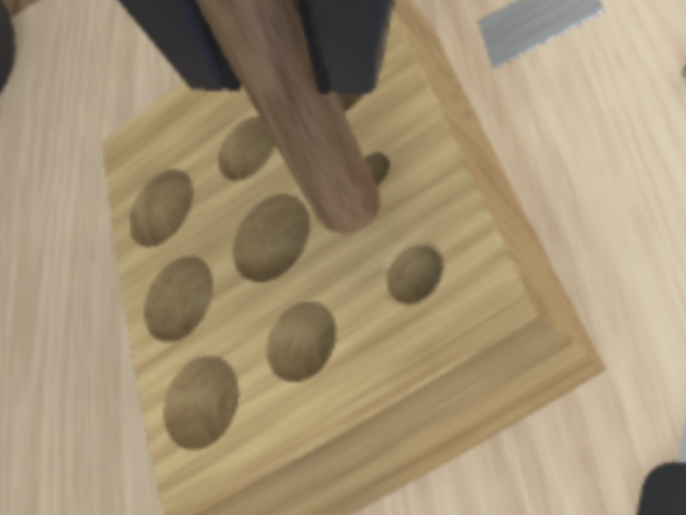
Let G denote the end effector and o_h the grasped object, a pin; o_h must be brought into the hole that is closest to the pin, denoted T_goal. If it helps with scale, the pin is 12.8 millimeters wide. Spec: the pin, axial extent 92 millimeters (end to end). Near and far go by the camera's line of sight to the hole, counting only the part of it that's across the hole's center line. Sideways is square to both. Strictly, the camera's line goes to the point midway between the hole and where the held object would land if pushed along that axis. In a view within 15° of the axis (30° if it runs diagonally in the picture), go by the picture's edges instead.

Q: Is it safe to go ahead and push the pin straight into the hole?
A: Not yet. Tilt the pin's back end 11.9 degrees down in the image and 15.6 degrees away from the camera, pivoting on its leading end. Shift the pin 2.7 mm down in the image and 1.9 mm towards the camera. Then slide it straight in.
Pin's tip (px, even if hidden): (349, 207)
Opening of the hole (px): (411, 272)
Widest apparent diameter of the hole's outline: 64 px
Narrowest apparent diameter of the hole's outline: 50 px
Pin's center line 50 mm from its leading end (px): (273, 54)
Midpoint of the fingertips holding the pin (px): (285, 79)
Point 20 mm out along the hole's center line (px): (359, 232)
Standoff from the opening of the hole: 24.3 mm
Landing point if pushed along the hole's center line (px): (413, 257)
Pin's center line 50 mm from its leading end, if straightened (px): (178, 66)
